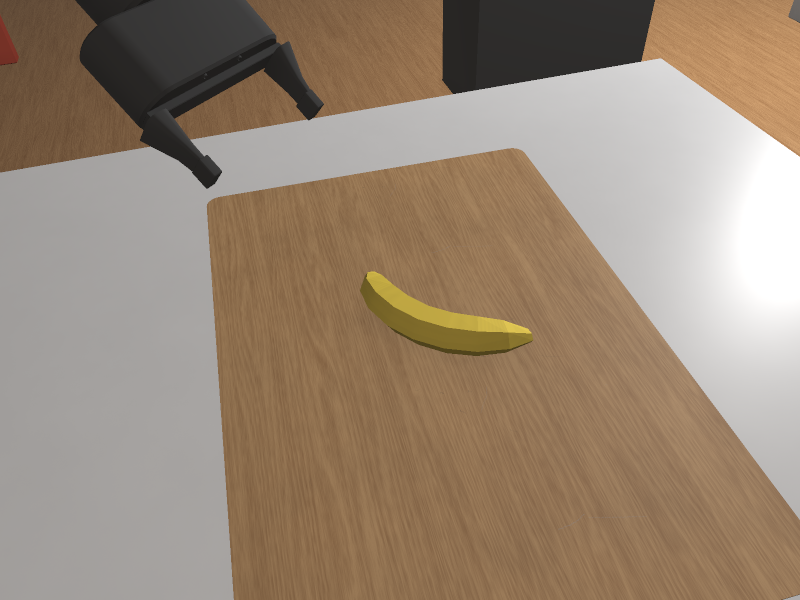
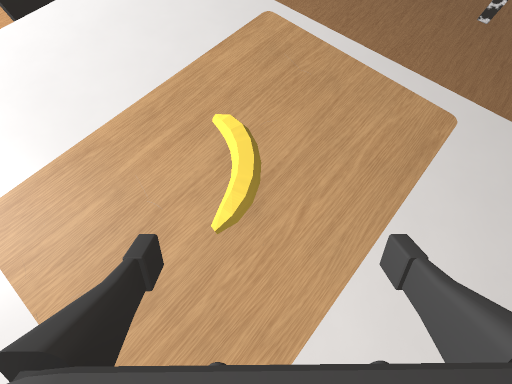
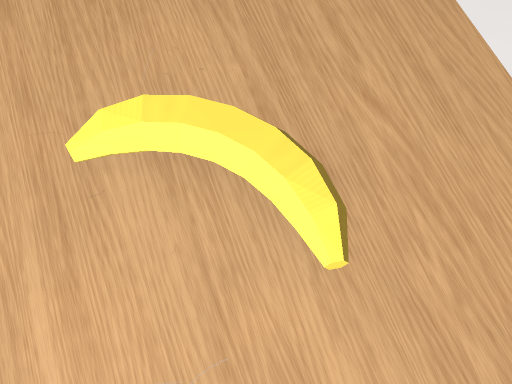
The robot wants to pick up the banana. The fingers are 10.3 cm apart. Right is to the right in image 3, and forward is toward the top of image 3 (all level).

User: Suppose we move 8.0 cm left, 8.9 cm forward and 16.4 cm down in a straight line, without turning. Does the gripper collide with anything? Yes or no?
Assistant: Yes
